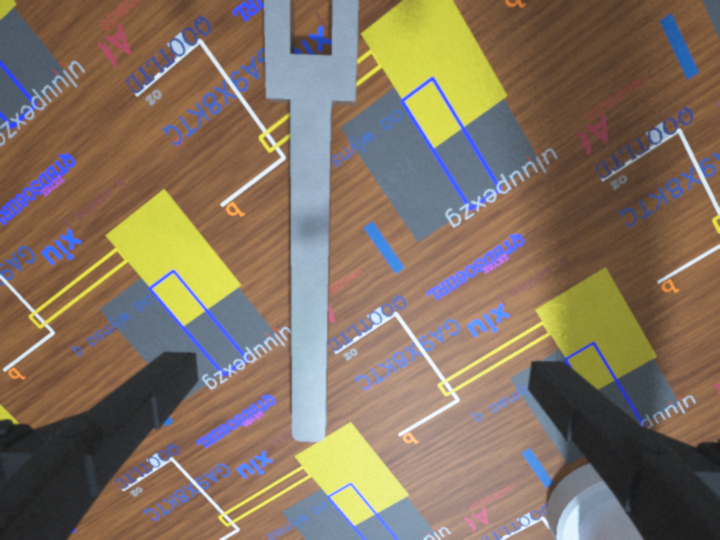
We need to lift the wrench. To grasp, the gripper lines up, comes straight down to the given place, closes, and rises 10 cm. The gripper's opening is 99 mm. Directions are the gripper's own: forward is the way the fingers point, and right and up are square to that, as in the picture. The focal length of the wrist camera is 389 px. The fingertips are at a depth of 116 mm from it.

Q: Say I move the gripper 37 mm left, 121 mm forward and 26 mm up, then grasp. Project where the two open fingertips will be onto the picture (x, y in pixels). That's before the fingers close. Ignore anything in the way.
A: (218, 225) and (387, 228)

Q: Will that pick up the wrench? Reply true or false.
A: false

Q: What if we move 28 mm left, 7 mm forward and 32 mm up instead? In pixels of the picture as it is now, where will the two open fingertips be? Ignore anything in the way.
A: (104, 255) and (436, 262)

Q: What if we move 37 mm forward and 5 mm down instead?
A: (238, 332) and (489, 338)
